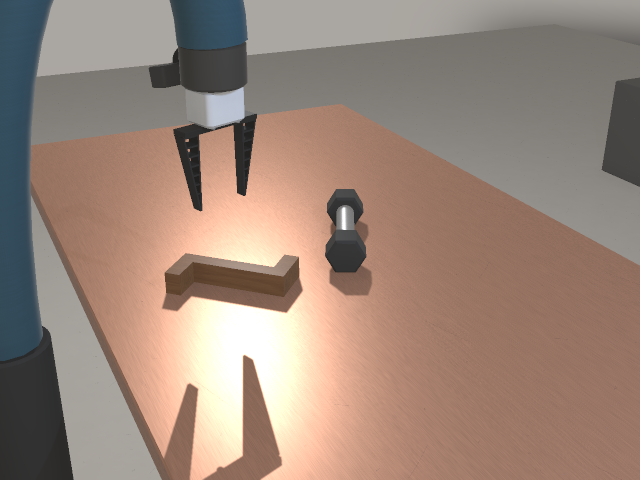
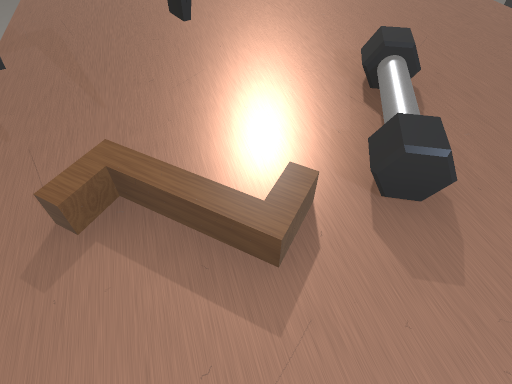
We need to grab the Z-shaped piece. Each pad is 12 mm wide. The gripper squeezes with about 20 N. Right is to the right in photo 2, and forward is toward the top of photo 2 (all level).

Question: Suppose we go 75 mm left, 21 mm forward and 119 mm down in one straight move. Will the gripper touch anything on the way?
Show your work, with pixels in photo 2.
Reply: Path of the gripper's tip: (98, 36) to (59, 207)
Height above the table: 114 mm to -5 mm
After 105 mm, a finger hits the Z-shaped piece at (124, 162).
Answer: Yes
